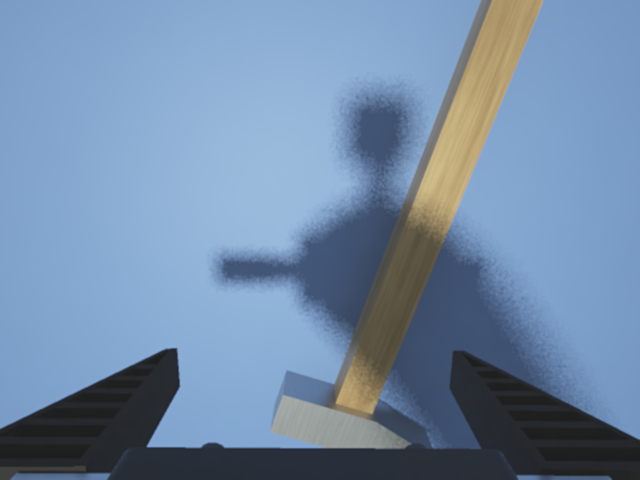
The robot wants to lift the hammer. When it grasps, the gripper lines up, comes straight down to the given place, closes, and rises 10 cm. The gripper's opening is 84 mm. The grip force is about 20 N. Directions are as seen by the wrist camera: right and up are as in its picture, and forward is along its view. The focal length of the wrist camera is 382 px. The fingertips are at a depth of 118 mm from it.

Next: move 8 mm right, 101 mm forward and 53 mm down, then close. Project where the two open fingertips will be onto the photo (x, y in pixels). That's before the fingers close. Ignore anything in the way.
[257, 402] and [404, 403]

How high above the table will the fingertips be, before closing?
22 mm

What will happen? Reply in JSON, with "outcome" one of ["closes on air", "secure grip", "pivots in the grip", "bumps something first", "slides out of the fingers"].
{"outcome": "slides out of the fingers"}
